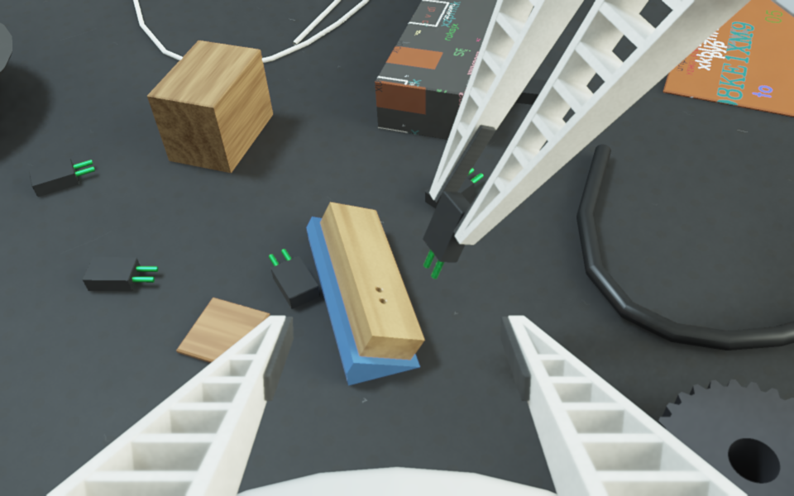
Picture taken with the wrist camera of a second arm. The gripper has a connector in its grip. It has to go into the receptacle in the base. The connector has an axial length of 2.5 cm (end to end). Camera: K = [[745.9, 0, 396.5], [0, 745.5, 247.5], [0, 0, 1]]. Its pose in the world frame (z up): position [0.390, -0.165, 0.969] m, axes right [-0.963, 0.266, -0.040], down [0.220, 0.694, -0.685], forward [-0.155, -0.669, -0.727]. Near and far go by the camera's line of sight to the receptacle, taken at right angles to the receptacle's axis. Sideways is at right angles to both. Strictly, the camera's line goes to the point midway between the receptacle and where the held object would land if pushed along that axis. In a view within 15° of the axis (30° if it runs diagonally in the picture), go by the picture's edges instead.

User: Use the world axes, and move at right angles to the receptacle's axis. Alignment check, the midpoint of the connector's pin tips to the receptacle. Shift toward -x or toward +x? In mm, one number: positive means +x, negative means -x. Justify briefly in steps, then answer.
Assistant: Move to the right ≈ -9.1 mm, along [-0.69, 0.62, -0.37]
Move away from the viewer ≈ 10.6 mm, along [-0.54, -0.79, -0.29]
x: -9.1 × -0.69 + 10.6 × -0.54 = 0.6 mm
Final answer: 0.6
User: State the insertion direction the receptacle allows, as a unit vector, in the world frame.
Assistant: [0.48, 0.00, -0.88]
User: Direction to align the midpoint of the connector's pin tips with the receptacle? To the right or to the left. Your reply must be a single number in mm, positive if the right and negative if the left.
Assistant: -9.1
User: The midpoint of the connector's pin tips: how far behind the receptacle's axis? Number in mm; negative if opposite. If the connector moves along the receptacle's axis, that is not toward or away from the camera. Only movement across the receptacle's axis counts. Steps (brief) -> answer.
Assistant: Tip at x=430, y=271, receptacle at x=381, y=294
Gap along the axis ≈ 25.7 mm
Pushed straight in, it lands at x=393, y=327
Its miss has a component of 20.7 px toward the viewer
Scale that way ≈ 1.95 px/mm
Offset = 20.7 / 1.95 = 10.6 mm
Final answer: -10.6
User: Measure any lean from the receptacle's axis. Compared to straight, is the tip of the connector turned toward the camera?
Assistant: Yes
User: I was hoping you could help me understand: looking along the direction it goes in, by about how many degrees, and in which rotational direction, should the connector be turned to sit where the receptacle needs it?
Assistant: 7° clockwise
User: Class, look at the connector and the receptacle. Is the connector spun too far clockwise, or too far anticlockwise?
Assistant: anticlockwise
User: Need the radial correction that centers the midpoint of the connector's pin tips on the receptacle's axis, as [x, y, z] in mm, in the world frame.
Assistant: [0.5, -14.0, 0.3]
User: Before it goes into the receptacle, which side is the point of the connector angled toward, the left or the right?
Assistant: It's angled toward the right.
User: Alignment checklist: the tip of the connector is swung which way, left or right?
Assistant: right
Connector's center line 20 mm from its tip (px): x=455, y=216
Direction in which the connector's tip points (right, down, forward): [-0.33, 0.80, 0.50]
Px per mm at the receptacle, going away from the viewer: 1.9
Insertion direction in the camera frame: [-0.42, 0.71, 0.57]
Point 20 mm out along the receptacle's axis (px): x=407, y=252
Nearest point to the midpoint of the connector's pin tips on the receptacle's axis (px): x=415, y=239
